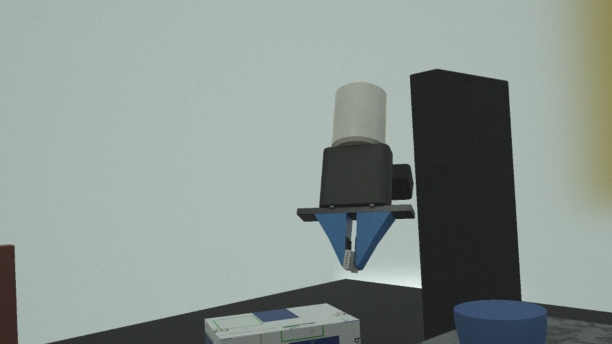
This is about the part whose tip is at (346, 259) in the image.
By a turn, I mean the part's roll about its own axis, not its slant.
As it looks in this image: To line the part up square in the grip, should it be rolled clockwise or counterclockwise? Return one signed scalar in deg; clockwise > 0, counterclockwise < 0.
-8
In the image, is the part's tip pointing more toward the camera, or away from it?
Toward
